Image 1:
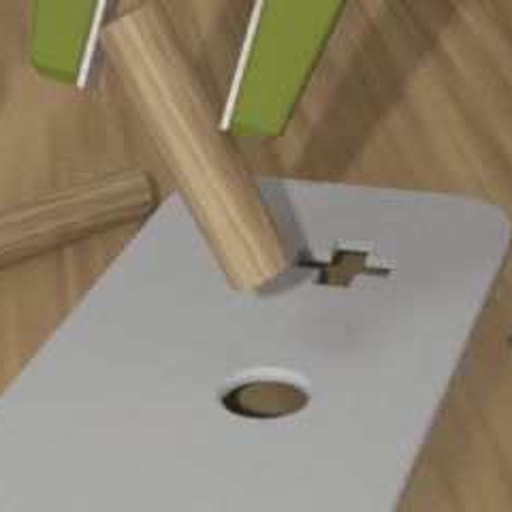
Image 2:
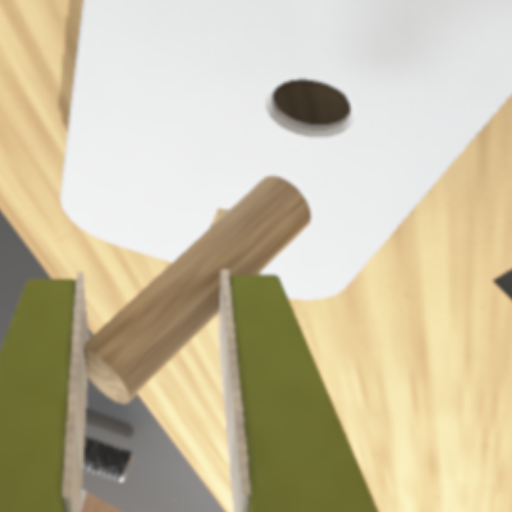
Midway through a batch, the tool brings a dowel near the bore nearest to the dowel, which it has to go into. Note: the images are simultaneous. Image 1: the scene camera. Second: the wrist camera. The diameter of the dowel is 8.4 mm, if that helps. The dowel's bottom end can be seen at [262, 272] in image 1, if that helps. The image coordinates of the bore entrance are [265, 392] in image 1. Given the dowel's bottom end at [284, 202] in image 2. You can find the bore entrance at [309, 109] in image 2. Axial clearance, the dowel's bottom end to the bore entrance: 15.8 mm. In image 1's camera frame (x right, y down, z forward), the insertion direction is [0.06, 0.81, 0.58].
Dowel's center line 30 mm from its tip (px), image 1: [141, 44]
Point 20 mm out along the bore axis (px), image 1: [259, 247]
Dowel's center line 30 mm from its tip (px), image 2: [125, 354]
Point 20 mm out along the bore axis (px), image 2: [276, 237]
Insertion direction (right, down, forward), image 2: [0.27, -0.91, 0.31]
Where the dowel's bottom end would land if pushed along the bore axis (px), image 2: [311, 102]
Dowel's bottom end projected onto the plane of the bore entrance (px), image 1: [266, 385]

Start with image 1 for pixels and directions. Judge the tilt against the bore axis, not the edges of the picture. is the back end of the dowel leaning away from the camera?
yes

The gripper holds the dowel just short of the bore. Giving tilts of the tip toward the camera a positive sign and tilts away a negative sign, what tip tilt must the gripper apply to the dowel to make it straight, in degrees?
-12°

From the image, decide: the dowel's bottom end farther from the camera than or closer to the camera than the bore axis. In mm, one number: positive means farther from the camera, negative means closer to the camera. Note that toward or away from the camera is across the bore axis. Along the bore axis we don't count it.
1.6

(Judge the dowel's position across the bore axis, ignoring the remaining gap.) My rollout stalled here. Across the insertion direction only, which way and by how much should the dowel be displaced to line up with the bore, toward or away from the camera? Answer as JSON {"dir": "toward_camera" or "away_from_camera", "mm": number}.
{"dir": "toward_camera", "mm": 1.6}

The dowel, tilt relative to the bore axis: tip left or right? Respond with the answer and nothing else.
Right

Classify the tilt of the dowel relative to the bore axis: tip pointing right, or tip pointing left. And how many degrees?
Right, 25 degrees

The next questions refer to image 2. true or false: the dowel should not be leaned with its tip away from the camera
true
